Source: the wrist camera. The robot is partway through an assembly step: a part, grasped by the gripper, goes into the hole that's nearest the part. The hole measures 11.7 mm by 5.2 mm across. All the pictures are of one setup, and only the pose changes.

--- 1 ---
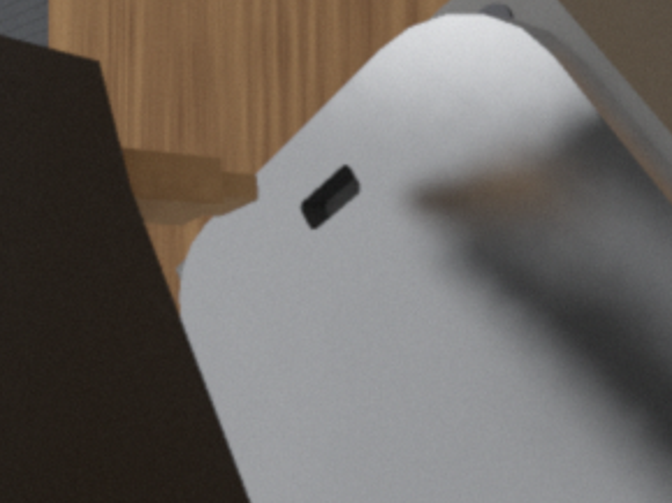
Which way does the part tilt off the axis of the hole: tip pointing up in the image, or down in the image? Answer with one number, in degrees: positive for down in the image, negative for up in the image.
4
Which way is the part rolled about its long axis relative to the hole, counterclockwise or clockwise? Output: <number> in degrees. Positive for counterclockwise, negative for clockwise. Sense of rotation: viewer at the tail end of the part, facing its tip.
-20
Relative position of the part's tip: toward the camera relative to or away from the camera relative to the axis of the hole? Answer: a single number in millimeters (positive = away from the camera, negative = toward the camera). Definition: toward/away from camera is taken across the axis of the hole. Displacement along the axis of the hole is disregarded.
-2.5
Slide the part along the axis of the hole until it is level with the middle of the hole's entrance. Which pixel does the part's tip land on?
x=342, y=196

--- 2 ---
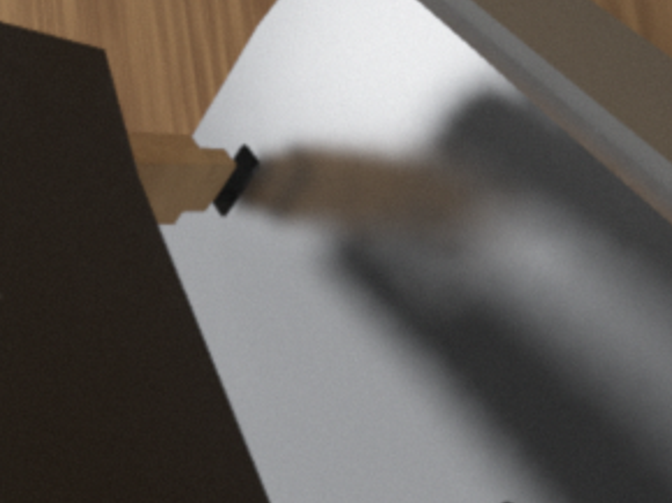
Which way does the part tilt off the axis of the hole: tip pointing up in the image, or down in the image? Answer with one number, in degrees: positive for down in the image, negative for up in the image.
0
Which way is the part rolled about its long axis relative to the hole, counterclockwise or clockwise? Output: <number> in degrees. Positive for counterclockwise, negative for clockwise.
0
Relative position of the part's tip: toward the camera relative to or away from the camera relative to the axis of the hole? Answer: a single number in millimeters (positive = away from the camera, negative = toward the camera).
0.0
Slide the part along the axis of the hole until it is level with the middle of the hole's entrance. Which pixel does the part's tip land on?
x=233, y=181

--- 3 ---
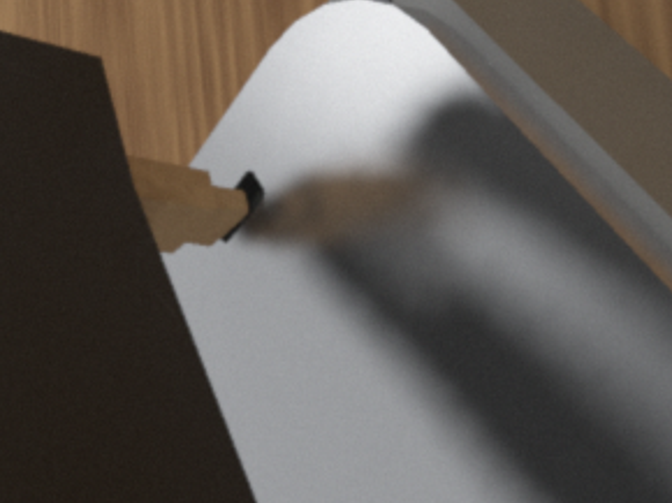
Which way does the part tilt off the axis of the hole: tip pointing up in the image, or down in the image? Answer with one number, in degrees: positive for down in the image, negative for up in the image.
9
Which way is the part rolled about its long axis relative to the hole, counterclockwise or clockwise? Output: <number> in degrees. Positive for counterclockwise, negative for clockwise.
-9
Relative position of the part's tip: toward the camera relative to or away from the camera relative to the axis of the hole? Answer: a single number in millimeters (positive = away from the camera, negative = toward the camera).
-1.2
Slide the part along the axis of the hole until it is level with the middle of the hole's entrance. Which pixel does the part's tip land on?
x=243, y=219

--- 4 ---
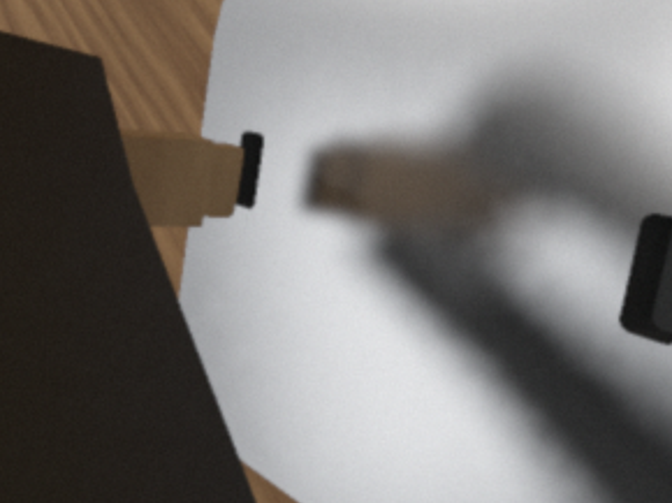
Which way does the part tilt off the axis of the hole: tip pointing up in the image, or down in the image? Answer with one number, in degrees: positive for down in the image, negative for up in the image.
1
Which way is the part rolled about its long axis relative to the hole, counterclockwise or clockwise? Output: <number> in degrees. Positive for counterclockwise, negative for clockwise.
-2
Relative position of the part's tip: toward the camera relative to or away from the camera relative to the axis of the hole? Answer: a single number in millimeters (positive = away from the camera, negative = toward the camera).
-5.4
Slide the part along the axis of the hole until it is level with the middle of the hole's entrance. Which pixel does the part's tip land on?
x=273, y=180

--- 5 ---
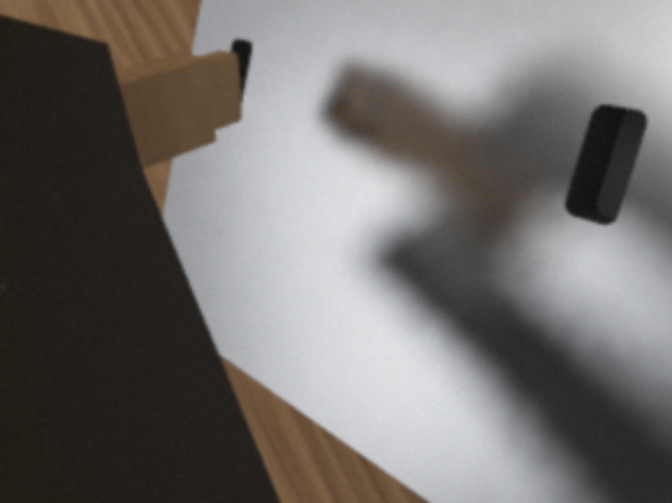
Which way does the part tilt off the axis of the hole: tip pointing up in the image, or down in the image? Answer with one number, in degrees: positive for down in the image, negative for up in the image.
-19
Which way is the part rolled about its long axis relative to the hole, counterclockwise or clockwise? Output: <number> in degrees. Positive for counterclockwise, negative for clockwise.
0
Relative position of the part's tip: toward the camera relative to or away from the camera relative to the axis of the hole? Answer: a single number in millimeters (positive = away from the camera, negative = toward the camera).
-11.1
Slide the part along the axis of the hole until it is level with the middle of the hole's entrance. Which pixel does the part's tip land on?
x=286, y=88

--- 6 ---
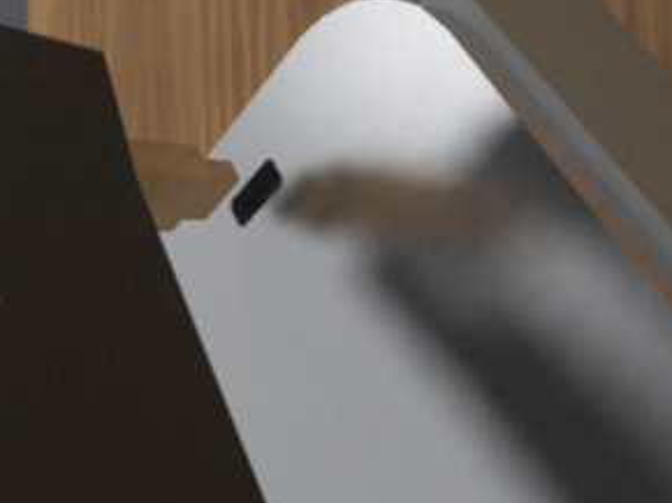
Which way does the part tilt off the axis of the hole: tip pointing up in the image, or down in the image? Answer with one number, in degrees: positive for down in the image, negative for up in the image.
0
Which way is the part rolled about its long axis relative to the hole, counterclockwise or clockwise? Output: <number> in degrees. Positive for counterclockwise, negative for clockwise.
0
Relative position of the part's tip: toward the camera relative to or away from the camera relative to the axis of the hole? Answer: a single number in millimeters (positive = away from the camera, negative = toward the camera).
0.0
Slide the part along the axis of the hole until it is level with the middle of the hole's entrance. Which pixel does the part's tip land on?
x=255, y=193

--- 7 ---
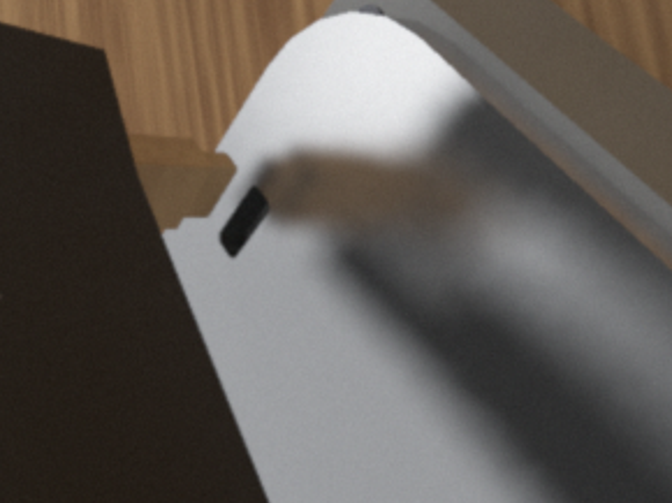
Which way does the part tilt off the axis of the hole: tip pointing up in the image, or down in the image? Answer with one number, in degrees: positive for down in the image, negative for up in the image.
1
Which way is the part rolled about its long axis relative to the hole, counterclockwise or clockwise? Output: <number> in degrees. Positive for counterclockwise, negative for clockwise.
2
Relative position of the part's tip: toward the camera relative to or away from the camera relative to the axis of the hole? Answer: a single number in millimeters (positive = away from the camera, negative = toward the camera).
1.3
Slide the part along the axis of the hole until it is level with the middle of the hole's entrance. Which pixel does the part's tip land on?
x=236, y=186

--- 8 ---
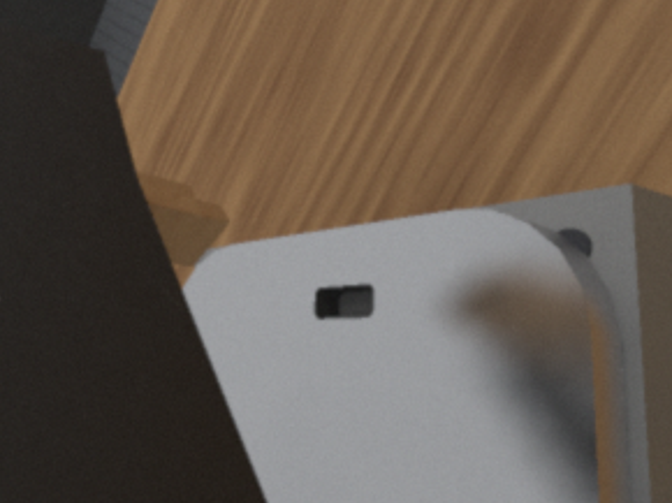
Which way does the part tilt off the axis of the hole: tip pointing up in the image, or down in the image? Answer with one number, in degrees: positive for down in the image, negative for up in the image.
0
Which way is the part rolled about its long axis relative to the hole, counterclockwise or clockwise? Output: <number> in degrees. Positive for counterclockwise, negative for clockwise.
36
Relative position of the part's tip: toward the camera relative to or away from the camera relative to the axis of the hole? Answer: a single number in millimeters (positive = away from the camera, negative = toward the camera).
0.9
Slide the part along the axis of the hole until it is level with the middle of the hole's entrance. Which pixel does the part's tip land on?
x=345, y=268
